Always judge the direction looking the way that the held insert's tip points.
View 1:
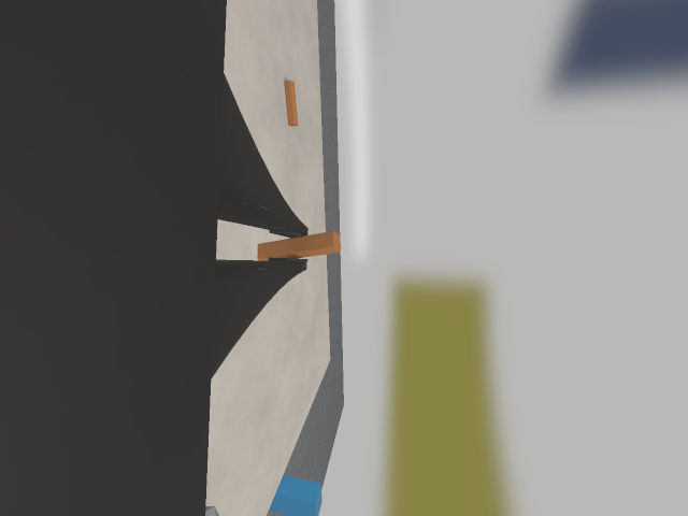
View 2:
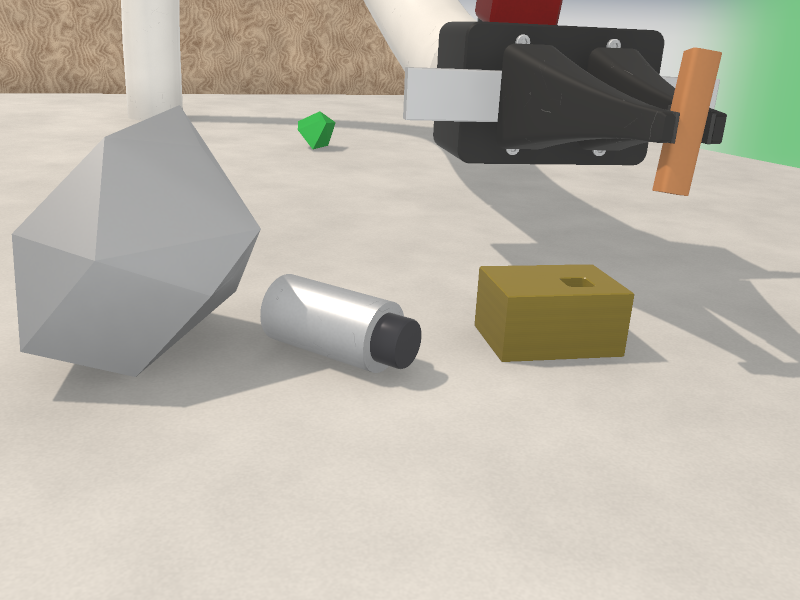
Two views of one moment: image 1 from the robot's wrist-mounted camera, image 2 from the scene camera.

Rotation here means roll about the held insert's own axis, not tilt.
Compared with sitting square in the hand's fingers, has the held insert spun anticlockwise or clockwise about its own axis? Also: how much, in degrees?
Clockwise, 10 deg
